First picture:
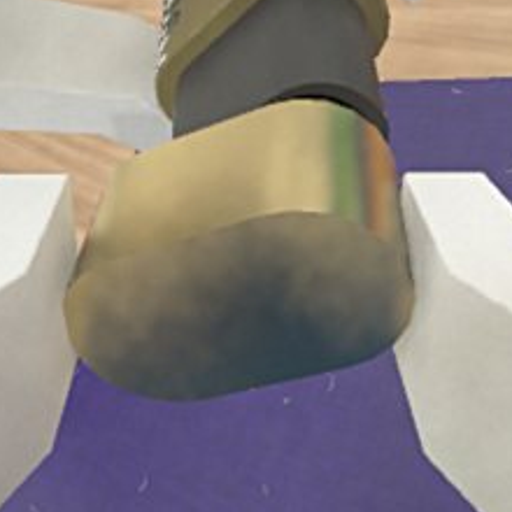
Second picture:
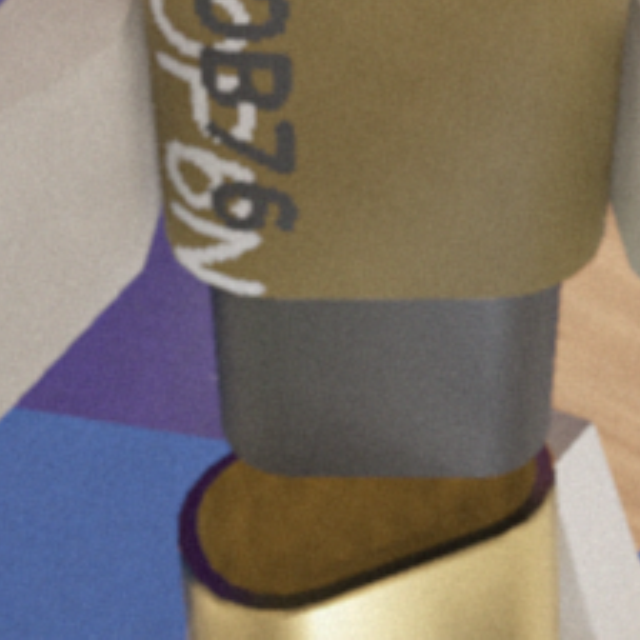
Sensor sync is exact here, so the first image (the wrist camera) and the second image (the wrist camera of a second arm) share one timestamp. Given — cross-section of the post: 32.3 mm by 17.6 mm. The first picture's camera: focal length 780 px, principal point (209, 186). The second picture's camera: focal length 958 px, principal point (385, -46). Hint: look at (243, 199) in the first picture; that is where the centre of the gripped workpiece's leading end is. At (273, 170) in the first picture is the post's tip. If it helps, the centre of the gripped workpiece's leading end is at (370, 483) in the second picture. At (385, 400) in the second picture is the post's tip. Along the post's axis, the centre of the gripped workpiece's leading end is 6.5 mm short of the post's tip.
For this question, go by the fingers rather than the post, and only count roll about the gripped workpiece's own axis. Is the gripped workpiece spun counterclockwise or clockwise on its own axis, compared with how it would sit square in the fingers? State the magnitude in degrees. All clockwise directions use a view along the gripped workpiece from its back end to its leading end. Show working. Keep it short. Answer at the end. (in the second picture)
Across its leading end, its midline runs from (178, 548) to (538, 427)
Square in the fingers, that would run from (215, 611) to (487, 387)
So it's rolled about 25° counterclockwise
So: Counterclockwise, 25°
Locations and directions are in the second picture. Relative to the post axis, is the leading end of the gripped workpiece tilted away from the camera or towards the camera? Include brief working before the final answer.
Leading end at (370, 483)
10 mm back along its center line: (376, 570)
If it were straight, that would be at (371, 556)
The difference has a component of 15.9 px towards the camera
At about 9.51 px/mm, that's 15.9 / 9.51 = 1.7 mm
Its back end leans asin(1.7 / 10) = 10° that way, so its leading end points away from the camera
So: Away
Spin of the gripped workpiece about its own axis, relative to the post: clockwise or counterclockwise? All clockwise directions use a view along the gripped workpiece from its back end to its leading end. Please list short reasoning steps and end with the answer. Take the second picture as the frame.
Across its leading end, its midline runs from (178, 548) to (538, 427)
Matched to the post, that would run from (180, 491) to (562, 475)
So it's rolled about 22° clockwise
So: Clockwise
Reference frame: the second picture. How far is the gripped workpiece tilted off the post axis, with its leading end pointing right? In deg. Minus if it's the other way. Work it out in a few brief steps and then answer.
Leading end at (370, 483)
10 mm back along its center line: (376, 570)
If it were straight, that would be at (371, 556)
The difference has a component of 5.0 px right
At about 9.97 px/mm, that's 5.0 / 9.97 = 0.5 mm
Its back end leans asin(0.5 / 10) = 3° that way, so its leading end points left
So: -3
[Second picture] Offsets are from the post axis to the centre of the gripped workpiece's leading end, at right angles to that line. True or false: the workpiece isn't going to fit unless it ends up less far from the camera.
False
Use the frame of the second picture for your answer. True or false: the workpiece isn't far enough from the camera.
True
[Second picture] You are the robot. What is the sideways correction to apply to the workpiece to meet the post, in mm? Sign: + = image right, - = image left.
+1.5 mm
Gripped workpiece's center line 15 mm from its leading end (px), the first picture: (233, 286)
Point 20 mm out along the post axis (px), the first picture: (279, 297)
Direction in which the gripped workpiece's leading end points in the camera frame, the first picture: [0.11, -0.61, 0.79]
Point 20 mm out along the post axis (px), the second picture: (385, 543)
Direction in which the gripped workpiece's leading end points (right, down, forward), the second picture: [-0.05, -0.98, -0.20]
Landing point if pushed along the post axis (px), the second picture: (370, 433)
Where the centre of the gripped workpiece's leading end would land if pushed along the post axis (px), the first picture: (243, 162)
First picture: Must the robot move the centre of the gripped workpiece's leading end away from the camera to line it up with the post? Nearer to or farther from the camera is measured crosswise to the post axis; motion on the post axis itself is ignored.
Yes
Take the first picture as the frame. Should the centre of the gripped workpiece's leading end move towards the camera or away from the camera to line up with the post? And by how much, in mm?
Away, 1.8 mm
